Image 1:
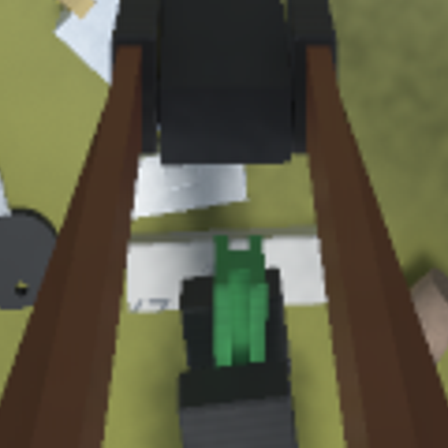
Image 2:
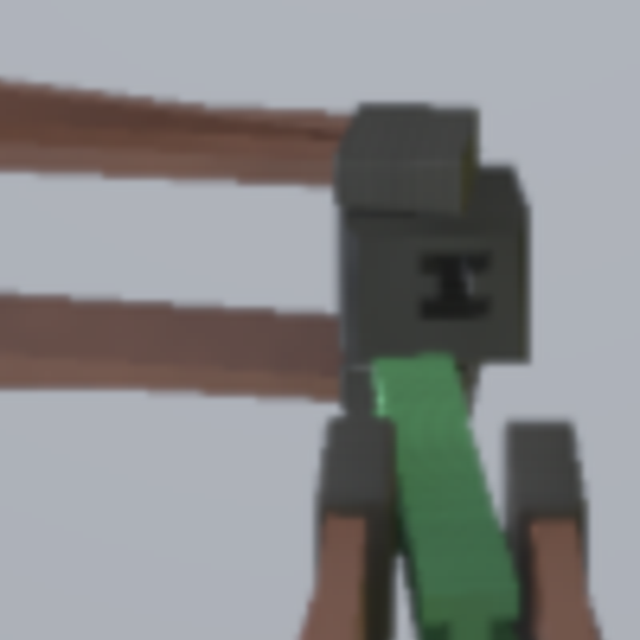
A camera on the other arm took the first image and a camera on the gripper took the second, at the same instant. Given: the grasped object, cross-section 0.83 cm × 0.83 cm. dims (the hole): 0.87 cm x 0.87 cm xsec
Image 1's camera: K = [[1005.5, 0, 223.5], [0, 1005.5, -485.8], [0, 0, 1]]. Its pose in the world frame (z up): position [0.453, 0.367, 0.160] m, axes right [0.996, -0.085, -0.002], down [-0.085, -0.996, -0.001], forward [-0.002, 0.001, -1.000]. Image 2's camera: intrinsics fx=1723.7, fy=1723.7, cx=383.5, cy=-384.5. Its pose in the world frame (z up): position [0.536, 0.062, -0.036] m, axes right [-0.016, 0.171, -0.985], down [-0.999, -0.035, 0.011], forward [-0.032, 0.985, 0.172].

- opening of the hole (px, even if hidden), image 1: x=233, y=101
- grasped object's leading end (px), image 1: x=239, y=259
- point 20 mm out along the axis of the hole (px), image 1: x=231, y=197
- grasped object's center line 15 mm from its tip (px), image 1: x=239, y=326
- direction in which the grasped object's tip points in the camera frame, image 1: [-0.01, -0.96, -0.28]
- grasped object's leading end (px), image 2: x=413, y=393
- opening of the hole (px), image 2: x=454, y=286
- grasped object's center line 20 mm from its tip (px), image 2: x=439, y=506
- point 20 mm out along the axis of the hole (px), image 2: x=475, y=376
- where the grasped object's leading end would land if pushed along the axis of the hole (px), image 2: x=393, y=280
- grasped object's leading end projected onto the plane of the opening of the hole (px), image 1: x=240, y=139

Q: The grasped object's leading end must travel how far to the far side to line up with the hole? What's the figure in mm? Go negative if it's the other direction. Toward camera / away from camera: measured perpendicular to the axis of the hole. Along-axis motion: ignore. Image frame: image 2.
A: 2
